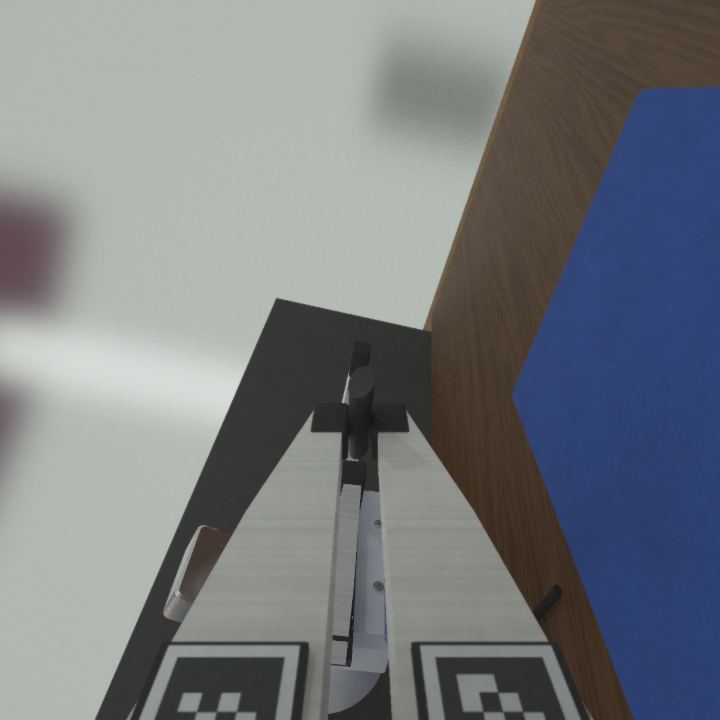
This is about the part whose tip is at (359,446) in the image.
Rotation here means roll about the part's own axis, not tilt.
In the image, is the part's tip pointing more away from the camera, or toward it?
away
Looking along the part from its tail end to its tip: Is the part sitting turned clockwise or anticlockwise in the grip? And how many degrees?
clockwise, 22°
